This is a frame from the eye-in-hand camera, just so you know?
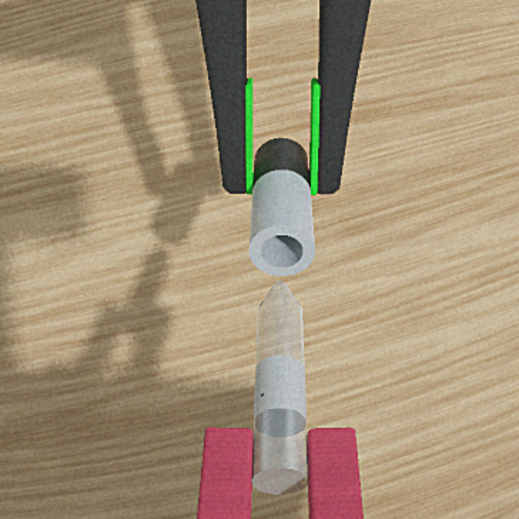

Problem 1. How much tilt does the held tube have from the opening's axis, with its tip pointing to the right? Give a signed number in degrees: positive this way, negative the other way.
0

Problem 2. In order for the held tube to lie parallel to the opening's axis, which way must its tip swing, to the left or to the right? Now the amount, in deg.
0°

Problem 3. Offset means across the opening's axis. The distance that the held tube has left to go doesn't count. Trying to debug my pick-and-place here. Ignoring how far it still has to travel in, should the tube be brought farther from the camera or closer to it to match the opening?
Closer
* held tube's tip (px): (279, 284)
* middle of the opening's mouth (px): (282, 251)
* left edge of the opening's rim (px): (260, 251)
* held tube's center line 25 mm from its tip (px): (280, 364)
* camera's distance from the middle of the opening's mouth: 16.0 cm
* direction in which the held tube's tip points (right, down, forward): [0.01, -0.50, 0.87]
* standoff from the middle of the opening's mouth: 11 mm
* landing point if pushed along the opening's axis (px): (279, 256)
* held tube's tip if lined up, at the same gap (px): (282, 280)
